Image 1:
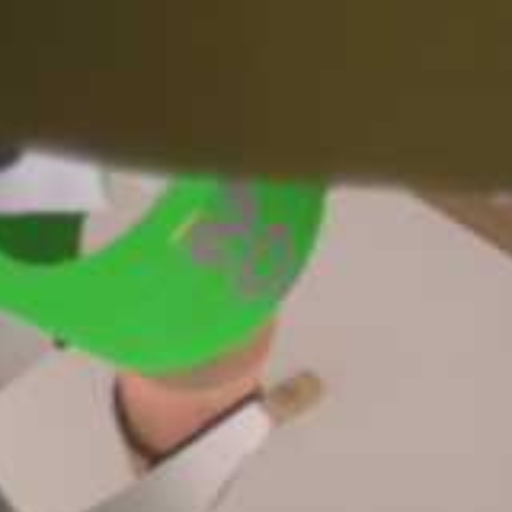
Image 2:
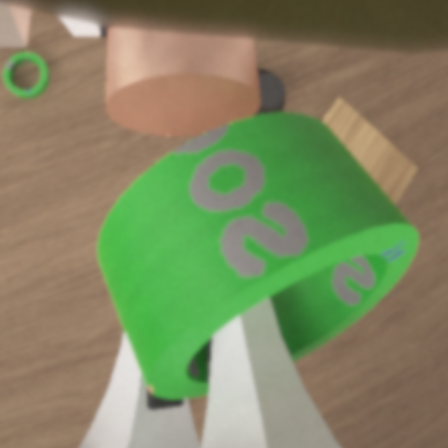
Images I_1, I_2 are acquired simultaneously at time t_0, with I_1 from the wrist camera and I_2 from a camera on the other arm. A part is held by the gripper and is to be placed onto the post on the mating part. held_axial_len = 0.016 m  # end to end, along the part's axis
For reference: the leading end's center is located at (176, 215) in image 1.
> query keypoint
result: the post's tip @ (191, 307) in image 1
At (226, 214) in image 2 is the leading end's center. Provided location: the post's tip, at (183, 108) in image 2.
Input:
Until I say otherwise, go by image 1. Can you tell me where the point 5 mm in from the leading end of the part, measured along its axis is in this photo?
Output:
(148, 192)
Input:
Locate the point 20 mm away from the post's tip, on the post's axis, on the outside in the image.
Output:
(195, 227)
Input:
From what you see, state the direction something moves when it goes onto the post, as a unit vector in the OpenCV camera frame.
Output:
[-0.02, 0.44, 0.90]
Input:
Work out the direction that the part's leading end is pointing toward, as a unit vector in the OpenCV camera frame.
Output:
[0.50, 0.41, 0.76]
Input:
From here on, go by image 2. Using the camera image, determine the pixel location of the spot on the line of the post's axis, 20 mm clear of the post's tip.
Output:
(187, 274)
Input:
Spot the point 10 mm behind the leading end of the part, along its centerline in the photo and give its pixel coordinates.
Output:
(265, 282)
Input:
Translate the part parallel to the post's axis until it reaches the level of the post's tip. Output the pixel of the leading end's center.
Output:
(220, 113)
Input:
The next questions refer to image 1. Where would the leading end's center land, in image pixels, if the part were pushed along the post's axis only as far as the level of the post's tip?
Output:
(176, 268)
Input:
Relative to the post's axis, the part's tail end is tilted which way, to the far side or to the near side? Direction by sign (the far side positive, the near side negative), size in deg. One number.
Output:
2
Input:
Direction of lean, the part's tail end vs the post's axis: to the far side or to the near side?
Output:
far side
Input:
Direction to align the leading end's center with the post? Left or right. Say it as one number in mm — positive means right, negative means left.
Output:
1.8
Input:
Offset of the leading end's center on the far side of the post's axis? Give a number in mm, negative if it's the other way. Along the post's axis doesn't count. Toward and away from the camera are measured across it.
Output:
4.6
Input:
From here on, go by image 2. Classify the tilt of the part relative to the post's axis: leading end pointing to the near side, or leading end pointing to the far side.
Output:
far side
